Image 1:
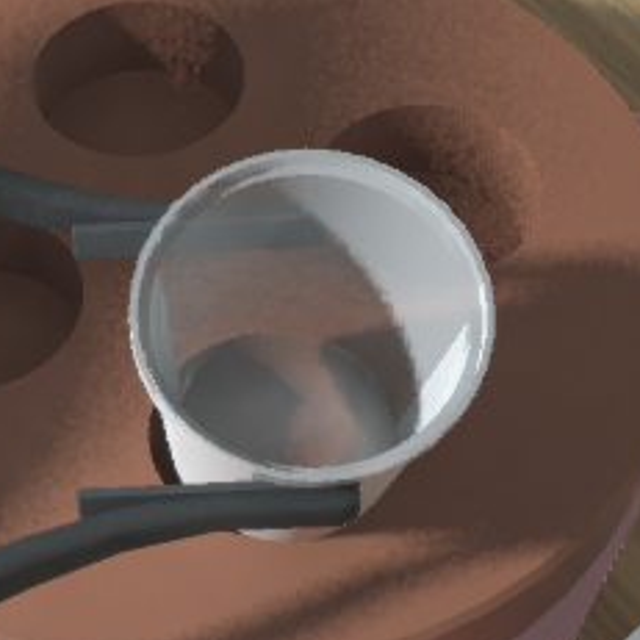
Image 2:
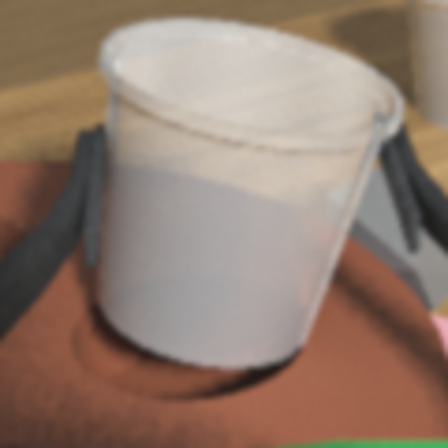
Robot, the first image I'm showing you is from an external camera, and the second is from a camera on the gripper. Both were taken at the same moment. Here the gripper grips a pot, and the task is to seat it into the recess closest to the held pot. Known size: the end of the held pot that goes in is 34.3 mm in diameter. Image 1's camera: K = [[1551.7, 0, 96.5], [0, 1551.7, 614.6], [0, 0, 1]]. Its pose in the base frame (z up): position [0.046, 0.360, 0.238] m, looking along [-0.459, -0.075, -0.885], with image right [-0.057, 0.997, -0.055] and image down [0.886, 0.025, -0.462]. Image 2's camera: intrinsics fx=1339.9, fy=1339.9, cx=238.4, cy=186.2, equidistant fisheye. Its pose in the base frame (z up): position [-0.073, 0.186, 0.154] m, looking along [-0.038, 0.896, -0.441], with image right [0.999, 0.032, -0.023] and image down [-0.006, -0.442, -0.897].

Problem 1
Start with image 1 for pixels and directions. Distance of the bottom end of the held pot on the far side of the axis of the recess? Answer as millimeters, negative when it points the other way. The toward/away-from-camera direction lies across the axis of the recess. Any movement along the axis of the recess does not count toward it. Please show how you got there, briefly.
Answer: Image 1: lower end at (284, 432), recess at (271, 432)
Image 2: lower end at (204, 307), recess at (188, 333)
Let g be the gap along the axis, d the offset away from image 1's camera, and s the offset to the right in image 1
s ≈ 1.9 mm
In image 1 it looks 0.1 mm out along the axis: 0.56 g + 0.83 d - 0.01 s = 0.1
In image 2 it looks 4.0 mm out along the axis: 0.84 g + 0.08 d + 0.53 s = 4.0
Solving: g = 3.8 mm, d = -2.4 mm
Answer: -2.4
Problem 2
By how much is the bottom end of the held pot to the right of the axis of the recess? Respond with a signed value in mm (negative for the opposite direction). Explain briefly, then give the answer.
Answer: Lower end at (284, 432), recess at (271, 432)
Gap along the axis ≈ 3.8 mm
Pushed straight in, it lands at (282, 446)
Its miss has a component of 12.4 px right
Scale that way ≈ 6.58 px/mm
Offset = 12.4 / 6.58 = 1.9 mm
Answer: 1.9
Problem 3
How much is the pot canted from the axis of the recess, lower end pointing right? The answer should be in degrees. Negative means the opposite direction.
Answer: -3
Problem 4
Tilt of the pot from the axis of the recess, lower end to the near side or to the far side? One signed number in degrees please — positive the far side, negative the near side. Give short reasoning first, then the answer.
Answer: If it were straight, the pot would be seen about 34° from end-on
It's seen about 22° from end-on
Its upper end leans 34 - 22 = 12° to the near side, so its lower end points to the far side
Answer: 12
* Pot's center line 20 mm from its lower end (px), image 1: (296, 377)
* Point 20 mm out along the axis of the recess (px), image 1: (277, 352)
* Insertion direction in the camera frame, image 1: [0.05, 0.46, 0.89]
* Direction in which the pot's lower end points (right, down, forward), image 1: [0.03, 0.26, 0.96]
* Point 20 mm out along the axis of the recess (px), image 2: (182, 223)
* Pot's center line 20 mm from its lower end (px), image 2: (227, 196)
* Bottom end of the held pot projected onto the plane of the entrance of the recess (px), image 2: (205, 327)
